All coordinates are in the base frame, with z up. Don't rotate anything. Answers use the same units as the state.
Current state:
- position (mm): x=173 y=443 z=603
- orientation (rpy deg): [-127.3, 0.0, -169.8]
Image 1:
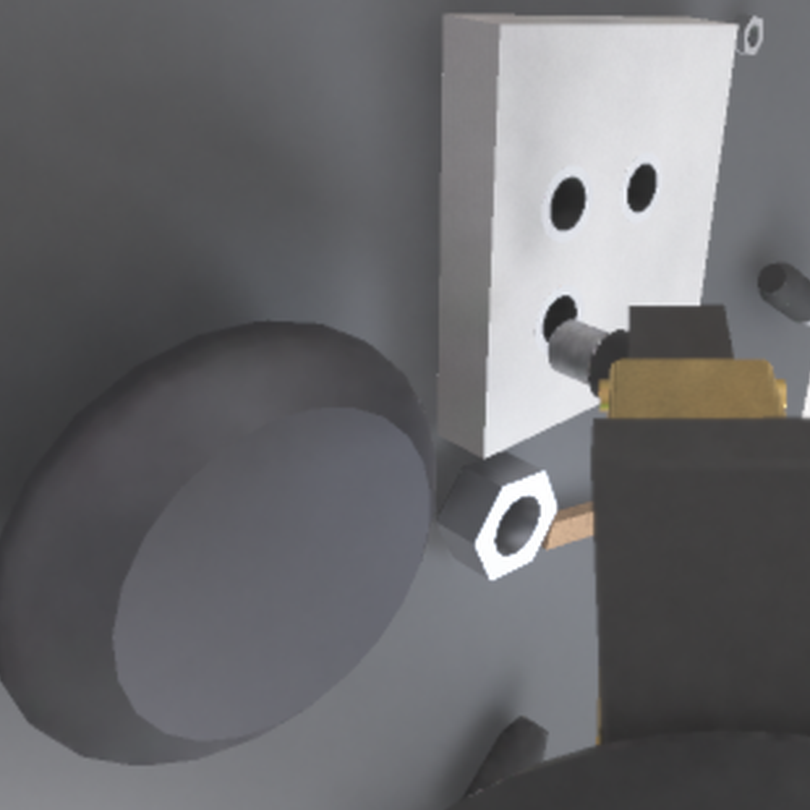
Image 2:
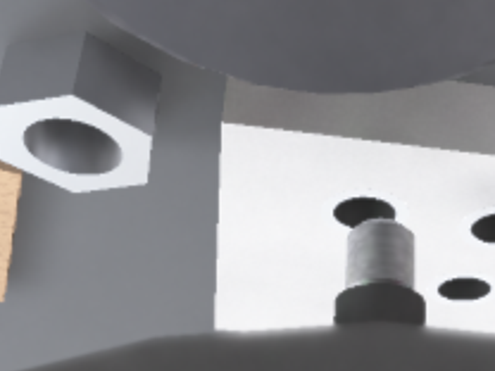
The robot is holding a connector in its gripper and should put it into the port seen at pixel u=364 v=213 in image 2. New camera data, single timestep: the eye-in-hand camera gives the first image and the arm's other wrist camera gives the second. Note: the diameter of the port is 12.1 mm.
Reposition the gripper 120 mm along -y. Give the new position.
x=173 y=323 z=603
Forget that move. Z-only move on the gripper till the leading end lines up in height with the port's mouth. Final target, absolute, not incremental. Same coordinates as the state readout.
x=173 y=443 z=592
